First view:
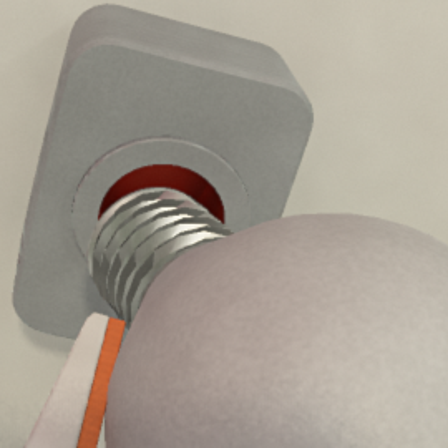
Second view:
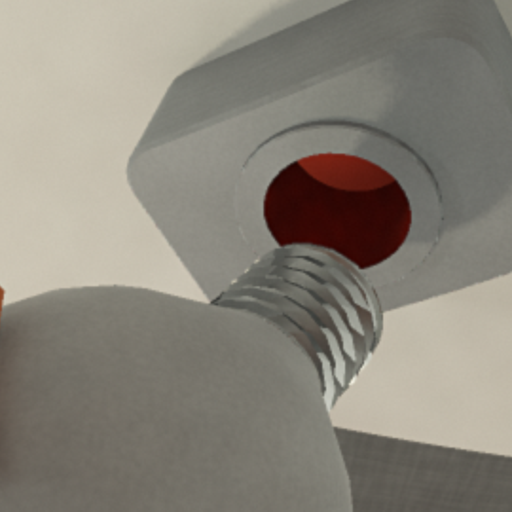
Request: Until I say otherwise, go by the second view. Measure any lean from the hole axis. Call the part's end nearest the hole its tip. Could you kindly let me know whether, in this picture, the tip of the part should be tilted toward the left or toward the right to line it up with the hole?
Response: The tip should be tilted toward the left.
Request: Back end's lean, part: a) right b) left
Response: b
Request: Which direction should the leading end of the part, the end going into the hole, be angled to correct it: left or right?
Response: left
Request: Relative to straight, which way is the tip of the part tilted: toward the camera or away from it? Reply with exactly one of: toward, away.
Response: away
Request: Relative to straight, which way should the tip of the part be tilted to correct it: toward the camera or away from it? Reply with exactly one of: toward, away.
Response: toward
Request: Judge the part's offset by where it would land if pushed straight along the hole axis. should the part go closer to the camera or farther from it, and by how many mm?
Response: closer to the camera, 6 mm
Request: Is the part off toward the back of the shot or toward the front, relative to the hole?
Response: Toward the back
